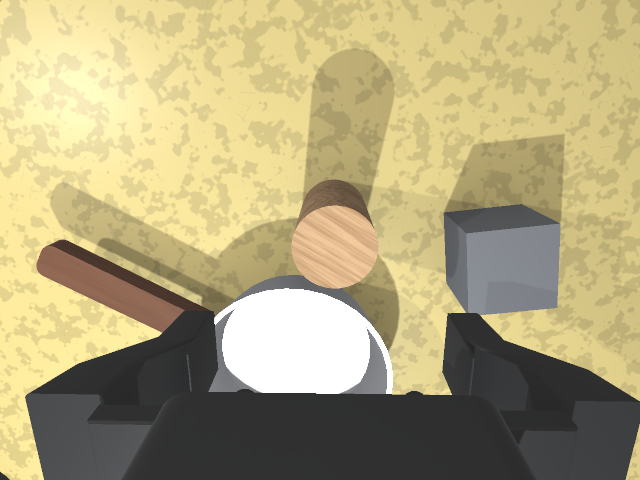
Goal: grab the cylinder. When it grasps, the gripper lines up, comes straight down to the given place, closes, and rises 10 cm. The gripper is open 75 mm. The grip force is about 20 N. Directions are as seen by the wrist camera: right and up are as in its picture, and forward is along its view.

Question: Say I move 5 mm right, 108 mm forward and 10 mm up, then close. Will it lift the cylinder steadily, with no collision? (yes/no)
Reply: no

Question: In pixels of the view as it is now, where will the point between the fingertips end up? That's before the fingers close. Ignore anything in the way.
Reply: (333, 281)

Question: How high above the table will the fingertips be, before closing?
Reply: 58 mm

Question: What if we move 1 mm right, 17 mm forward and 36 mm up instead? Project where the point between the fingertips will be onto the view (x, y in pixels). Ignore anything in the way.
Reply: (330, 233)

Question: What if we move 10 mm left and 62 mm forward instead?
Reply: (304, 310)

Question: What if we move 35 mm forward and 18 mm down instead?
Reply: (327, 364)

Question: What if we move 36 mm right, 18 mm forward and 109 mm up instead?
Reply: (427, 36)
